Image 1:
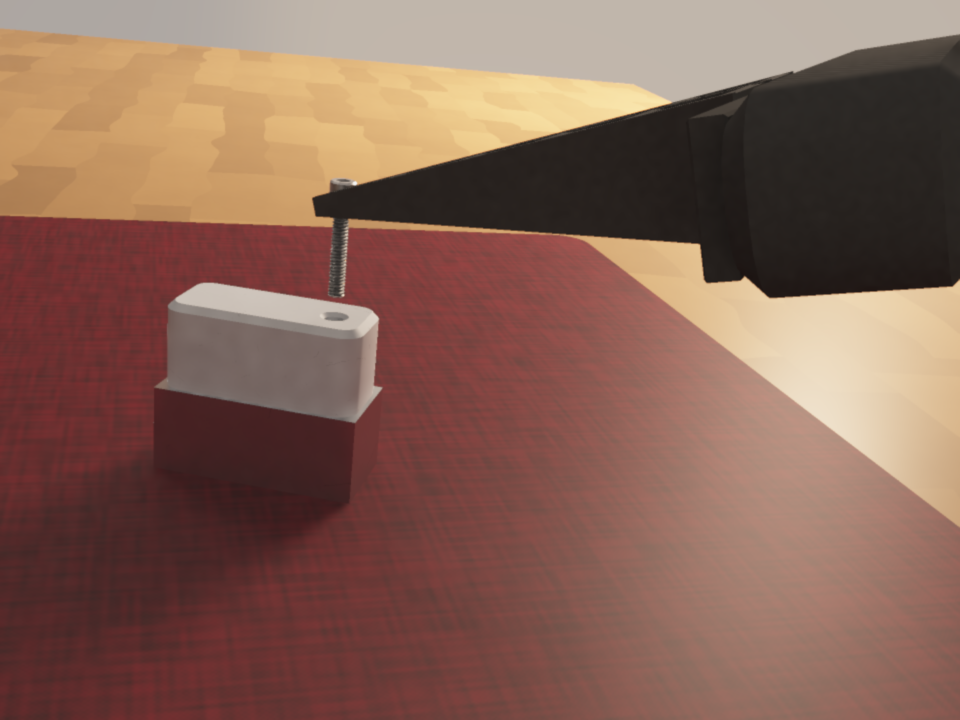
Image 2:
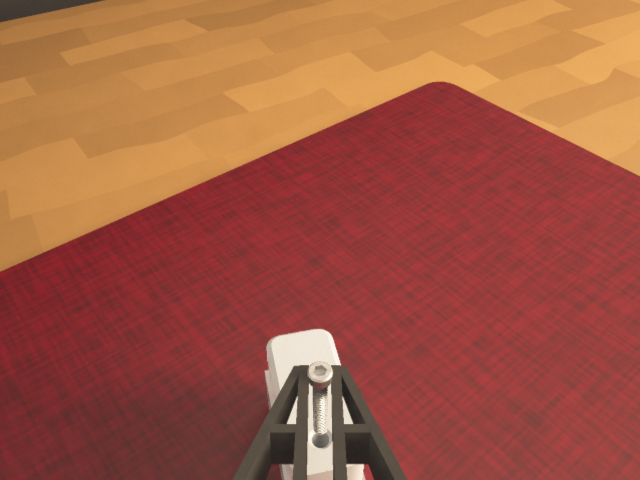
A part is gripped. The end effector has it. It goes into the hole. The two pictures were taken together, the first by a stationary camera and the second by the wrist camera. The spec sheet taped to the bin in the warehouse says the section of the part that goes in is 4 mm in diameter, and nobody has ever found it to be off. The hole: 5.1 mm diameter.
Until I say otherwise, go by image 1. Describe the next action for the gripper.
It's lined up and straight, so push it straight in.
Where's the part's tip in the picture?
(336, 295)
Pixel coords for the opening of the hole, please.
(334, 316)
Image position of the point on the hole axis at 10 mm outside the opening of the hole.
(337, 276)
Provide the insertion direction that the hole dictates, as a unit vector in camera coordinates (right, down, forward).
[-0.10, 0.93, 0.35]
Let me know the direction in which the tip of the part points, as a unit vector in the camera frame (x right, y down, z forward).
[-0.11, 0.93, 0.35]
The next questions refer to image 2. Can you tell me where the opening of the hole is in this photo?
(320, 438)
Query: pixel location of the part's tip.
(320, 428)
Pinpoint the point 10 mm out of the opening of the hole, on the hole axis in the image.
(320, 419)
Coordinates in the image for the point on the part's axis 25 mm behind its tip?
(319, 377)
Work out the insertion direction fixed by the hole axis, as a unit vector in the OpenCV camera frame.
[0.00, 0.73, 0.68]
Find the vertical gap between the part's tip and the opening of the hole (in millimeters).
5.4 mm
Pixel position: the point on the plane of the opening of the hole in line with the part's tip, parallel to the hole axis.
(320, 438)
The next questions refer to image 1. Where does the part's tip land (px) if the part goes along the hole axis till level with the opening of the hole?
(334, 316)
